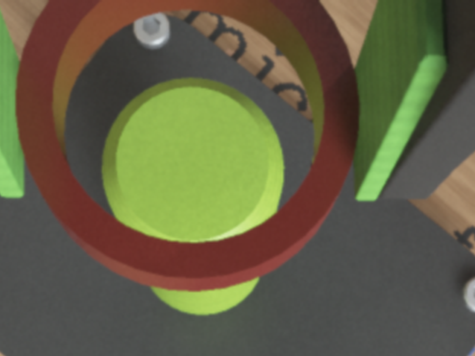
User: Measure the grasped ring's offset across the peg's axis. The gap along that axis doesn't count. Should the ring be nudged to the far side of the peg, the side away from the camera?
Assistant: Yes
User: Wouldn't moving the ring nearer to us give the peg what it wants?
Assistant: No
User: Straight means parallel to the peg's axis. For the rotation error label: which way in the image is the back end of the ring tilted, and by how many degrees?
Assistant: Right, 2°
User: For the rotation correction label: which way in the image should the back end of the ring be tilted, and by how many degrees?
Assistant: Left, 2°
